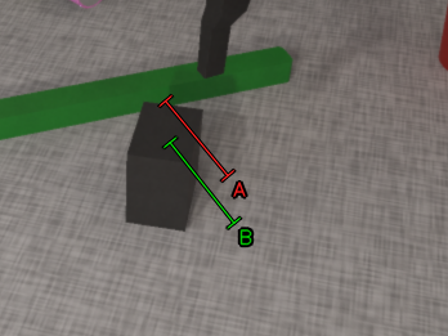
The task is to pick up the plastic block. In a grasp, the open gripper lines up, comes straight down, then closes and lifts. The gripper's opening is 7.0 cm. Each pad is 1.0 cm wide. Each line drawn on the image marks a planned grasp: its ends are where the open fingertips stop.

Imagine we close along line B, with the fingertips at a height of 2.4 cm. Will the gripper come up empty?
Yes.
